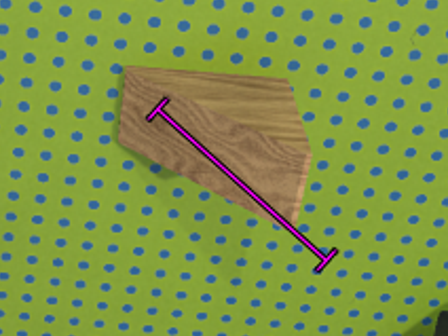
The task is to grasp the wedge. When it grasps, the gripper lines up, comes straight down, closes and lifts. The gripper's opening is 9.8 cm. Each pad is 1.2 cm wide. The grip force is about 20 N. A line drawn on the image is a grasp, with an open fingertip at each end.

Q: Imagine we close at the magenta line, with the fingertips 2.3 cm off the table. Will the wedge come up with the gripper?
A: No.
